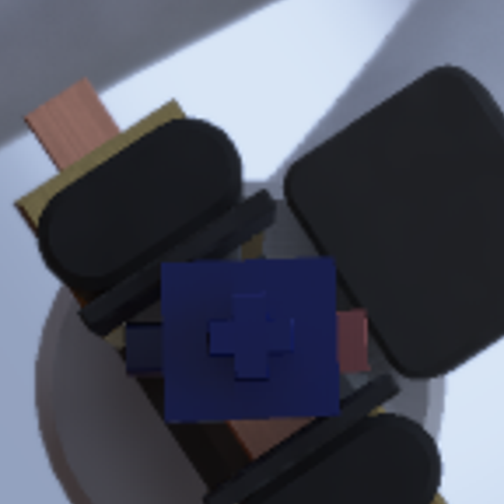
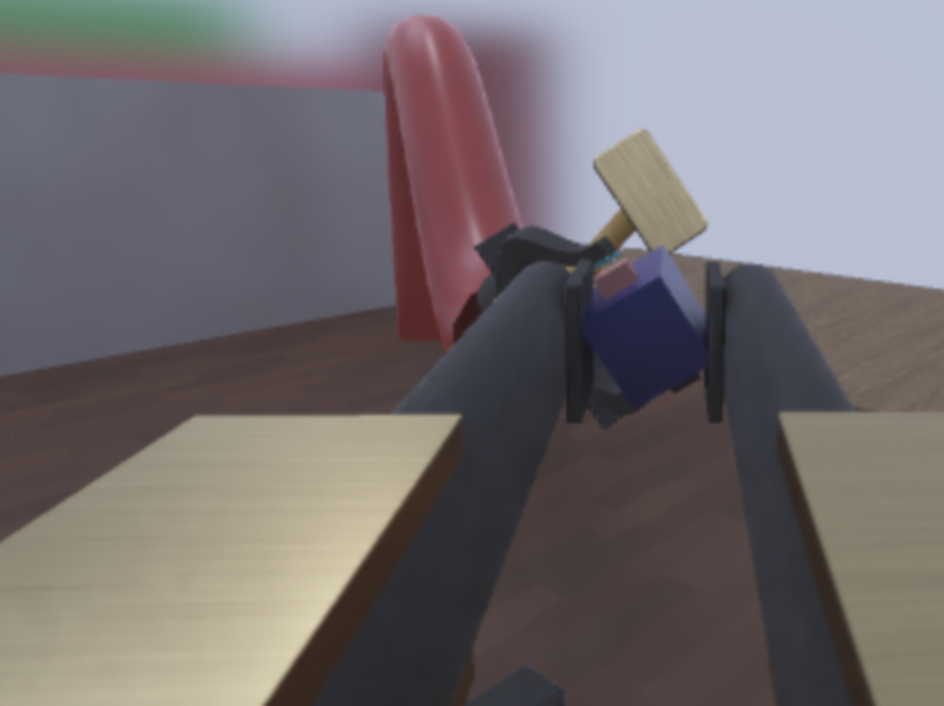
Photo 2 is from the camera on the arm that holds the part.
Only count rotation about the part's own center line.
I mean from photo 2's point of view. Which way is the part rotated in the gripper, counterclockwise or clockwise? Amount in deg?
Counterclockwise, 32°
